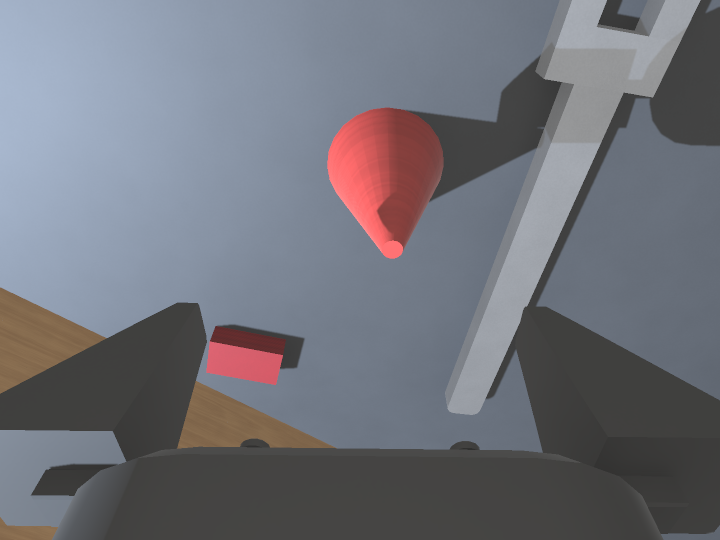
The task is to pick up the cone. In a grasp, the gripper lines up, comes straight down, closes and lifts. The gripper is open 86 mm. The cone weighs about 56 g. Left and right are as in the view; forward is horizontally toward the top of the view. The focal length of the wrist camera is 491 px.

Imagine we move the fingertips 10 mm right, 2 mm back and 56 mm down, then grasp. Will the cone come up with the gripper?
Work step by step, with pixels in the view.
Open fingertips: (272, 224) and (506, 226)
Their height above the table: 56 mm
Way in: clear.
The fingers overlap it by 15 mm from their tips.
Width at the pads: 16 mm
Once gripped, the pads press on it about 20° from head-on.
Weight: about 56 g
Center of mass: (386, 185), 0 mm horizontally from the middle of where it's gripped
The pads can hold that.
Answer: Yes

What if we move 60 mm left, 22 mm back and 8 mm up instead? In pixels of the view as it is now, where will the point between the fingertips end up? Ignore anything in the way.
(148, 399)

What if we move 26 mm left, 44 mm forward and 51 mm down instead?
(278, 101)
